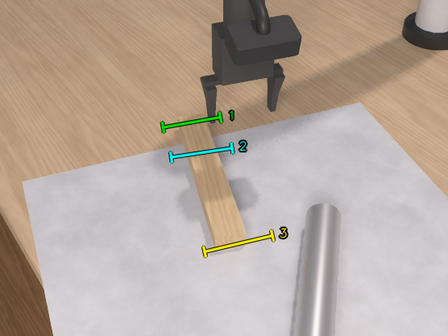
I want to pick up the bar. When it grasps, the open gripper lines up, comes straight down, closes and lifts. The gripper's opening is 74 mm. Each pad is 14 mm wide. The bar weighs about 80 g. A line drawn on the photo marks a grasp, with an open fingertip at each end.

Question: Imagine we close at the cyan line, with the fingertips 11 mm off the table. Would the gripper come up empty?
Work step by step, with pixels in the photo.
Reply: Open fingertips: (171, 157) and (232, 148)
Way in: clear.
The fingers overlap it by 9 mm from their tips.
Width at the pads: 32 mm
Once gripped, the pads press on it head-on.
Weight: about 80 g
Center of mass: (208, 175), 40 mm horizontally from the middle of where it's gripped
The pads can hold that.
Answer: No
